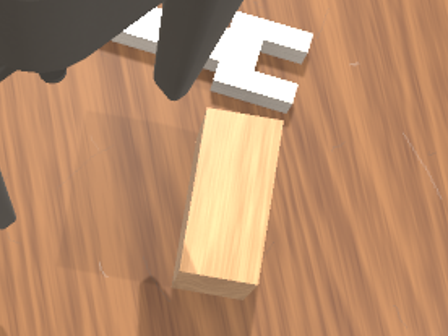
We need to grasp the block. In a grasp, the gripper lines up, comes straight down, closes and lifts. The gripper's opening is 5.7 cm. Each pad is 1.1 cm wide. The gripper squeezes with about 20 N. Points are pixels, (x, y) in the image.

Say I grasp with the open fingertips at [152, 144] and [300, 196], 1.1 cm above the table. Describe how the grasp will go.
It's held firmly, and lifts cleanly.
